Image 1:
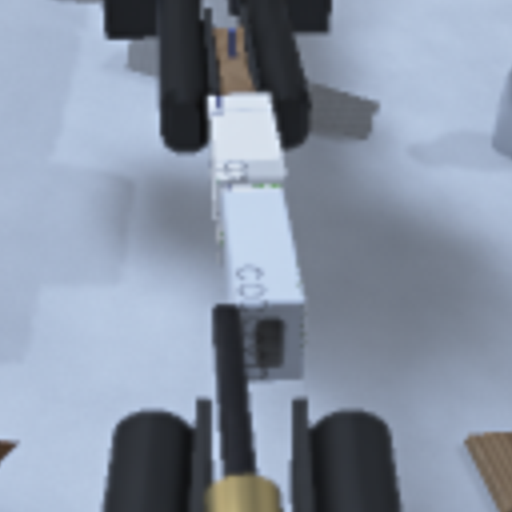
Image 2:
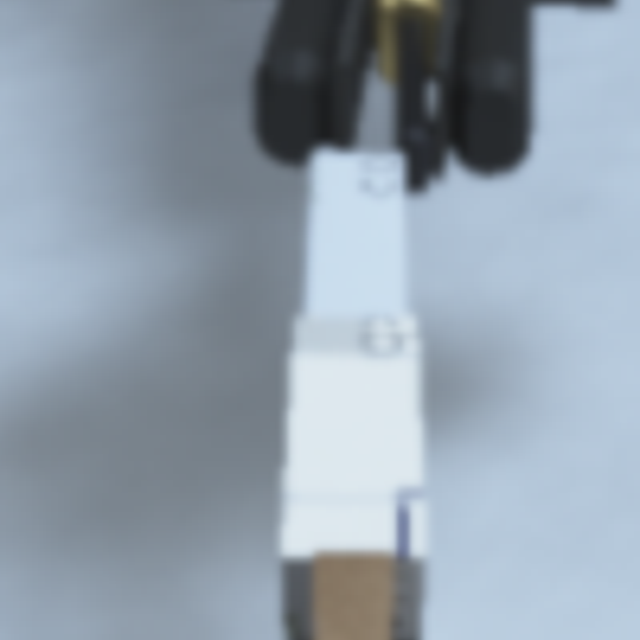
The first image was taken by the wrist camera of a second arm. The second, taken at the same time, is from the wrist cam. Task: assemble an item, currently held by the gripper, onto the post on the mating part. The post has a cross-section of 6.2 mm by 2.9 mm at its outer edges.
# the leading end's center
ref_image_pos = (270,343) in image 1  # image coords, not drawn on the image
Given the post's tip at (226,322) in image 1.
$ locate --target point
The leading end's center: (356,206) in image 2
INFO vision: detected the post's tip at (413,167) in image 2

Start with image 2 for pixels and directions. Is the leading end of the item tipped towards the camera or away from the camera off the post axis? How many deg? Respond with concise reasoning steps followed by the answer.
Leading end at (356,206)
30 mm back along its center line: (354,437)
If it were straight, that would be at (353,420)
The difference has a component of 16.7 px away from the camera
At about 11.53 px/mm, that's 16.7 / 11.53 = 1.4 mm
Its rear end leans asin(1.4 / 30) = 3° that way, so its leading end points towards the camera
Answer: towards, 3 degrees

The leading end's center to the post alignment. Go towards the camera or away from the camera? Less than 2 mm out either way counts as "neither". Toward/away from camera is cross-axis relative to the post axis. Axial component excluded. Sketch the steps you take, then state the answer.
Image 2: leading end at (356,206), post at (413,167)
Image 1: leading end at (270,343), post at (226,322)
Let g be the gap along the axis, d the offset away from image 2's camera, and s the offset to the right in image 2
s ≈ -4.8 mm
In image 2 it looks 3.0 mm out along the axis: 0.47 g + 0.88 d + 0.03 s = 3.0
In image 1 it looks -2.6 mm out along the axis: 0.64 g - 0.76 d + 0.06 s = -2.6
Solving: g = 0.4 mm, d = 3.4 mm
Answer: towards
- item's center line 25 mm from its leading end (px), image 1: (251,220)
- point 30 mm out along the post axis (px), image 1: (212,170)
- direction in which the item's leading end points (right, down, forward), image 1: [0.08, 0.54, -0.84]
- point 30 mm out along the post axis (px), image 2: (422,376)
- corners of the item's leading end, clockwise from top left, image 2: (311,149), (402,151), (399,261), (312,260)
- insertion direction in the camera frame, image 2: [-0.01, -0.58, 0.82]
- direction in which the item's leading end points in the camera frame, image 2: [-0.01, -0.62, 0.79]
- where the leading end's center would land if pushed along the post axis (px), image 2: (356,204)
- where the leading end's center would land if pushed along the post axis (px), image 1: (270,346)

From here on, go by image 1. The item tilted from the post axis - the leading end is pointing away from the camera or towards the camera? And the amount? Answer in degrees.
towards, 3 degrees

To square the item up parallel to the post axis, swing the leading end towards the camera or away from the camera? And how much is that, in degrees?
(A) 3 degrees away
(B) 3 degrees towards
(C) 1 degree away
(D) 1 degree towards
A

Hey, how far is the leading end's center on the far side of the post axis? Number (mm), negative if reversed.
3.9

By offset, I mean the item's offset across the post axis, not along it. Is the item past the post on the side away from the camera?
Yes
